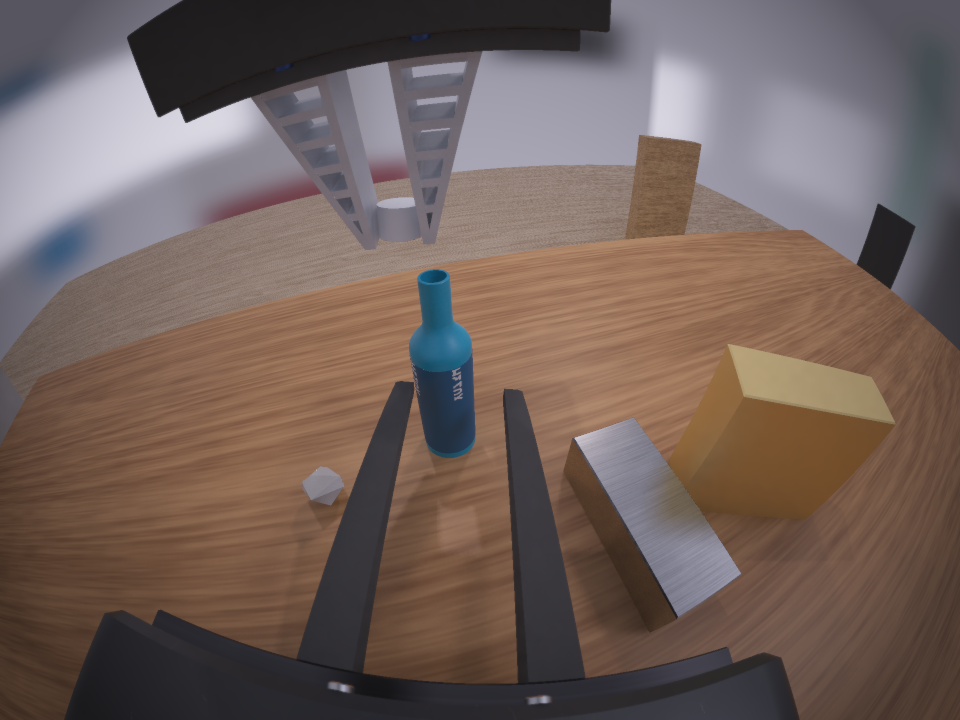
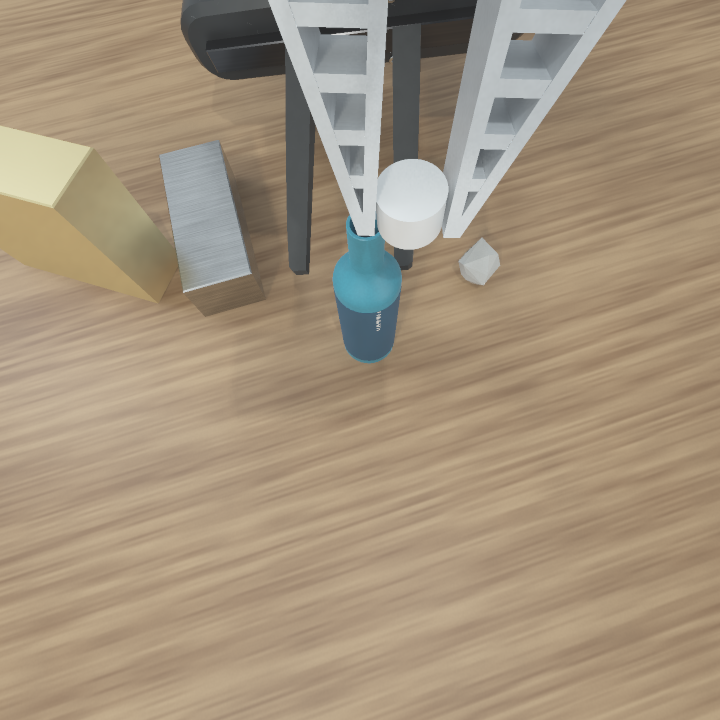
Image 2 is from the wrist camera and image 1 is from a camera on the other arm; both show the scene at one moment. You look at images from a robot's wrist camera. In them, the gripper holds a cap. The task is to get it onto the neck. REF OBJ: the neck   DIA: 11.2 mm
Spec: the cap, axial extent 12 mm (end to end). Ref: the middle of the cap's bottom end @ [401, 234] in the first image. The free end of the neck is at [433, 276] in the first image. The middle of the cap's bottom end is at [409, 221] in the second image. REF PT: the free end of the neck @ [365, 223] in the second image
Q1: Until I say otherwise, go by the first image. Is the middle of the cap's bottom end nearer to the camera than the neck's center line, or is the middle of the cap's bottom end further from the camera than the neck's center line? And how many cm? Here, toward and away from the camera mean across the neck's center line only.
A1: Further, 1.06 cm
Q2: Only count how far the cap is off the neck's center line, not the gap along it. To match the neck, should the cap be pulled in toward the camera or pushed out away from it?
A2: Pulled in
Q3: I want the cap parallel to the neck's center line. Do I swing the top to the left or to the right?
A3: Left
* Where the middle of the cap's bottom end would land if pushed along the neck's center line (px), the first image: [405, 265]
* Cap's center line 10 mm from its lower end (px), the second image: [410, 194]
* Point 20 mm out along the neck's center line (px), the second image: [364, 168]
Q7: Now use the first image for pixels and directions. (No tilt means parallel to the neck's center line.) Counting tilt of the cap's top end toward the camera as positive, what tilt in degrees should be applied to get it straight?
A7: 3.5°
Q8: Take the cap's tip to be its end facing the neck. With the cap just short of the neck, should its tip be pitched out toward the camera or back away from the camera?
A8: Back away from the camera
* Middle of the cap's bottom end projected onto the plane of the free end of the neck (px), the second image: [405, 250]
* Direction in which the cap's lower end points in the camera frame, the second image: [0.09, 0.26, 0.96]
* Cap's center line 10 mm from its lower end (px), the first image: [400, 207]
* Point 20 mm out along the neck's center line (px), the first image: [428, 221]
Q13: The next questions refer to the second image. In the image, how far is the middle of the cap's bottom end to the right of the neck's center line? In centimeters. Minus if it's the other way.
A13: 1.14
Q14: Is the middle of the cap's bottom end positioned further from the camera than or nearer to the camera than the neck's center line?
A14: Nearer
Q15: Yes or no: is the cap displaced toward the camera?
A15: Yes
